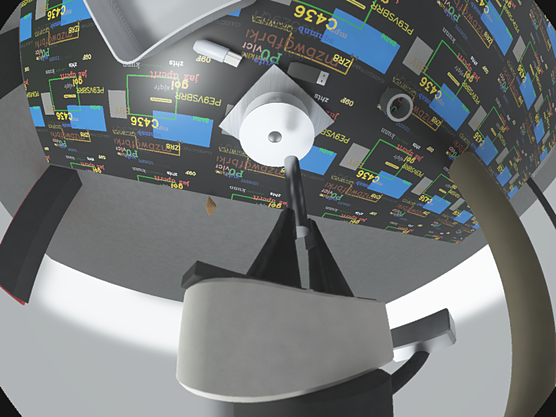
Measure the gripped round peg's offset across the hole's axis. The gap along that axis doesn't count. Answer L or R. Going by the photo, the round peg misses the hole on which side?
R

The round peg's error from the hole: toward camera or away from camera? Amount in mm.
Away from camera, 7.4 mm.

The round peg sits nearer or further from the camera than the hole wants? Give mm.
Further, 7.4 mm.

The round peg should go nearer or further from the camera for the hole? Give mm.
Nearer, 7.4 mm.
